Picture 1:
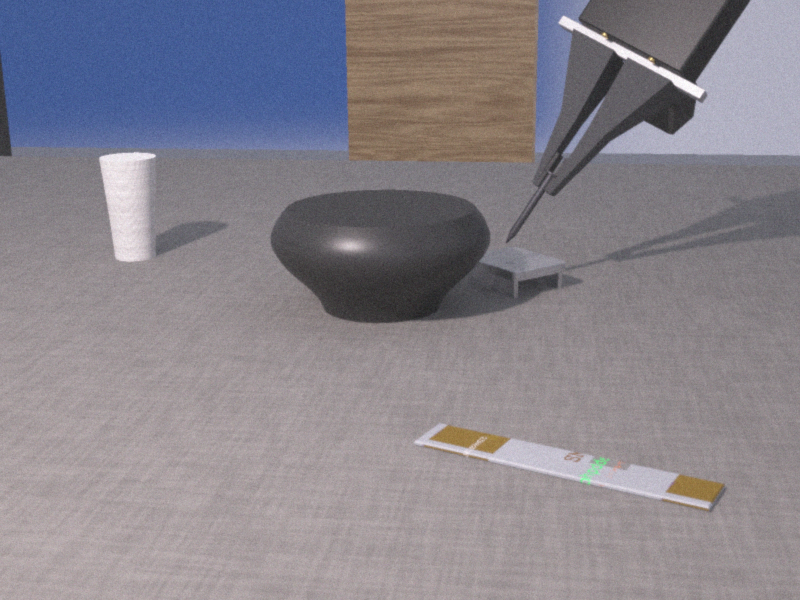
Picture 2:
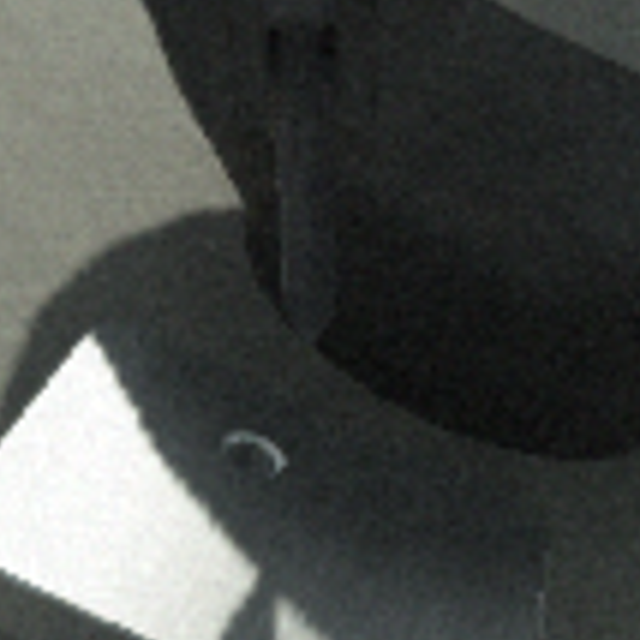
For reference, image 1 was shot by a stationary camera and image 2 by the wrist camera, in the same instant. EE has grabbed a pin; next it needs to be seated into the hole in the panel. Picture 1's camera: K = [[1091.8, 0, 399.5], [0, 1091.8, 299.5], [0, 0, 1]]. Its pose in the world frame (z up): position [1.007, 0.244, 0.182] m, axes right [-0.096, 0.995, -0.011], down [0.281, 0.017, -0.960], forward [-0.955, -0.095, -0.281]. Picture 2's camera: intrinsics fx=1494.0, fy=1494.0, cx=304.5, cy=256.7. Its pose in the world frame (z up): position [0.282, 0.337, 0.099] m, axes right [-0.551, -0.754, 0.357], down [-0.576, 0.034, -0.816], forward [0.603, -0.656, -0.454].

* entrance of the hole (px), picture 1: [509, 262]
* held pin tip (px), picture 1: [506, 243]
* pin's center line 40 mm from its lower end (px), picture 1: [543, 187]
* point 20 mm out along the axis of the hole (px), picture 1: [510, 230]
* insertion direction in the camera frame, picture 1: [0.01, 0.96, 0.28]
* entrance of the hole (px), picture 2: [253, 453]
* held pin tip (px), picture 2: [310, 344]
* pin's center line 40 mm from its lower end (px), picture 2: [302, 60]
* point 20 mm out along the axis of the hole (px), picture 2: [329, 285]
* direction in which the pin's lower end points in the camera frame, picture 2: [0.02, 0.56, 0.83]
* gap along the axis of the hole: 12.2 mm
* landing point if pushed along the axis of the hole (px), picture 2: [266, 443]
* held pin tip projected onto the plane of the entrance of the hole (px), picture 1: [505, 262]
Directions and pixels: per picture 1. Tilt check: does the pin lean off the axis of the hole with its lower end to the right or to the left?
left
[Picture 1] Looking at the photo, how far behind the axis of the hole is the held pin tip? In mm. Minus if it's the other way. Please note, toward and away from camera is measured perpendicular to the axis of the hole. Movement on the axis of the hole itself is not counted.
-1.1
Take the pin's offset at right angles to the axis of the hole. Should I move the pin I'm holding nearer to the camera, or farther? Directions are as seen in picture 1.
I should move it farther.
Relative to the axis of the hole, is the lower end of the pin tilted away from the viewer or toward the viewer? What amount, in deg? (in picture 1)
toward, 12°
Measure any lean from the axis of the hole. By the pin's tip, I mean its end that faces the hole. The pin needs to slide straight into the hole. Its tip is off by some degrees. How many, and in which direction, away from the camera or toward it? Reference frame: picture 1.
12 degrees, toward the camera.
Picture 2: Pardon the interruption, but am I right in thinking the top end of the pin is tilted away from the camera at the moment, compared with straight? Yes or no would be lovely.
No
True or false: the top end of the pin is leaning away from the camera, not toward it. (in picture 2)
False
